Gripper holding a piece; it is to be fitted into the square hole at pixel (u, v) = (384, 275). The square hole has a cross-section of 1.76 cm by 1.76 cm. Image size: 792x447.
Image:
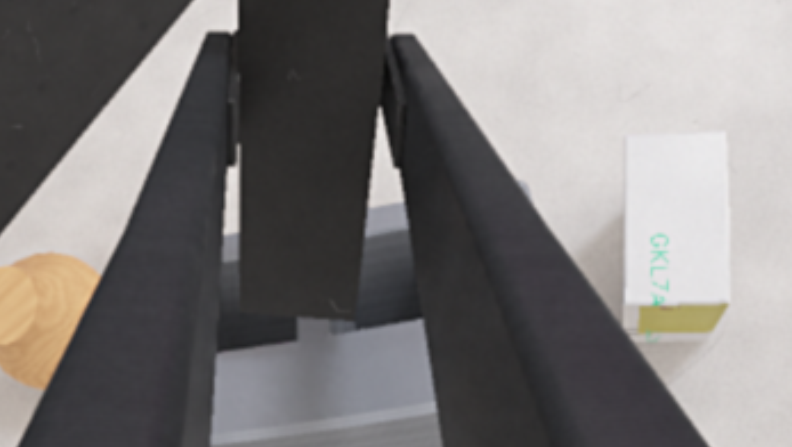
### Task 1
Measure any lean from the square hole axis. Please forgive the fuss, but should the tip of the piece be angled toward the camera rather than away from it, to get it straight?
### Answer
Yes

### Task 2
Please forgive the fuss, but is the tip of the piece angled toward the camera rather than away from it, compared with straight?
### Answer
No

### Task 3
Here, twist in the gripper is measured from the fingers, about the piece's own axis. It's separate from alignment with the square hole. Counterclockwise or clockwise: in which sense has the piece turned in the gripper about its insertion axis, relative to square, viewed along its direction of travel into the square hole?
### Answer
Clockwise

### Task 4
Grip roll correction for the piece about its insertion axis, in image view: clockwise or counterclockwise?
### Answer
counterclockwise

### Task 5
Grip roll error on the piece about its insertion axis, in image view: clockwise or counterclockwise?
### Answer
clockwise

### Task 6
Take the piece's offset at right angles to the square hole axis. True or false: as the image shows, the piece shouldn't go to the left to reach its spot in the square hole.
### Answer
True

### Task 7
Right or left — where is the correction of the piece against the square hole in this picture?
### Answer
Right

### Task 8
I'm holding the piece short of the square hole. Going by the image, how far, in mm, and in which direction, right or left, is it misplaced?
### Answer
11 mm, left

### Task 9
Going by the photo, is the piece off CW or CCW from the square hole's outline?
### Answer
It's off 5° CW.

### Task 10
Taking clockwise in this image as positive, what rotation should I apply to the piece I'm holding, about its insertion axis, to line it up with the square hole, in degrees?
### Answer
-5°

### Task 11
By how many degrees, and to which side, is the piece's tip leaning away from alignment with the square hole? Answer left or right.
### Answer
16 degrees, left

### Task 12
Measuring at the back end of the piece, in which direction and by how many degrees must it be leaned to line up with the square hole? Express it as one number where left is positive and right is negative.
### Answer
+16°

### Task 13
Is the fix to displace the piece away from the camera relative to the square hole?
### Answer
Yes

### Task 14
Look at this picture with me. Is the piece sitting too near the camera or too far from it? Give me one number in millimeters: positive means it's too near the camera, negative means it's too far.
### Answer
+2 mm
